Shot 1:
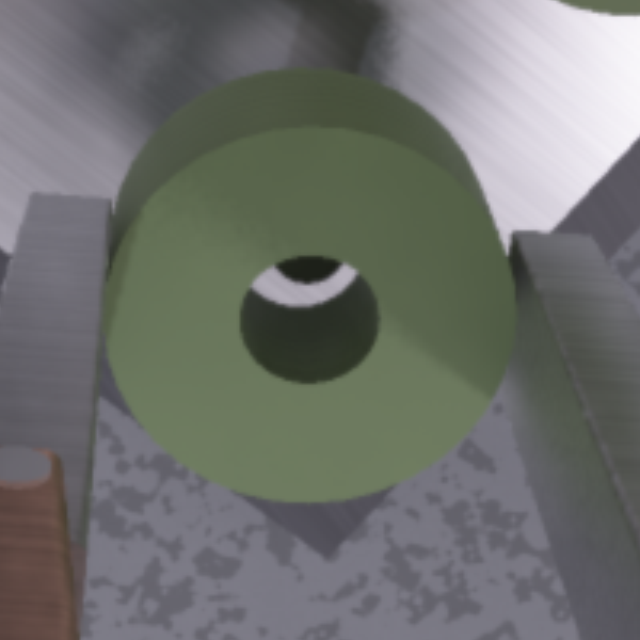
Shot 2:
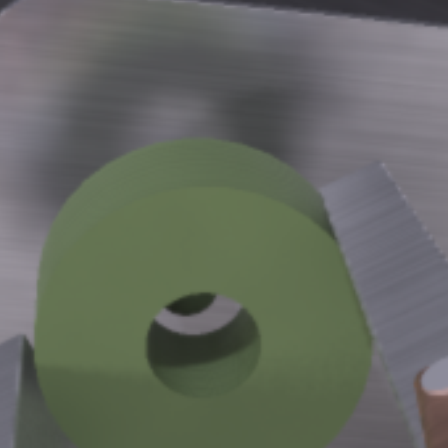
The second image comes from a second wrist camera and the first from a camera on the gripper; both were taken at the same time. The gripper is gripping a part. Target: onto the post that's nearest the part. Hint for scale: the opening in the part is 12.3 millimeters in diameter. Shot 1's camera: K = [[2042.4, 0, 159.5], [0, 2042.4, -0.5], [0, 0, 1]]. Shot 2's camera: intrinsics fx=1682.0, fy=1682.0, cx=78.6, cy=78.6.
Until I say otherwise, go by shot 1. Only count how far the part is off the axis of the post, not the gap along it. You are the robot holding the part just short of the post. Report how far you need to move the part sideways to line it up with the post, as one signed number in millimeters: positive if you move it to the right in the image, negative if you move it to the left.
+0.8 mm
